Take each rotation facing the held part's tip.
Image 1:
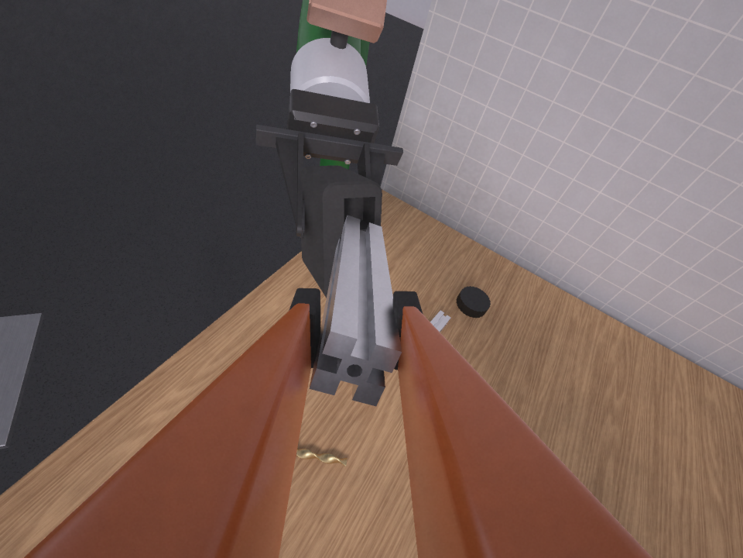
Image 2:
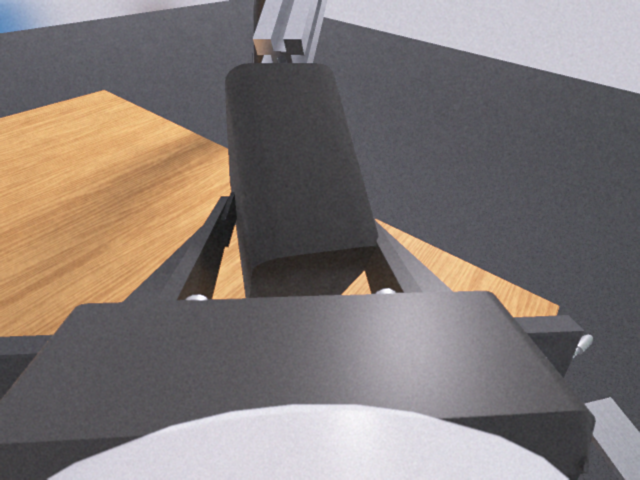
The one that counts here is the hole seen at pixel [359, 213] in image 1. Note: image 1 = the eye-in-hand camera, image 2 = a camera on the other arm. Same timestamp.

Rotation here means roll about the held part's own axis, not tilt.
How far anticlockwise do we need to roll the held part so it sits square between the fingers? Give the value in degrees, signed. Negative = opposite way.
-17.3
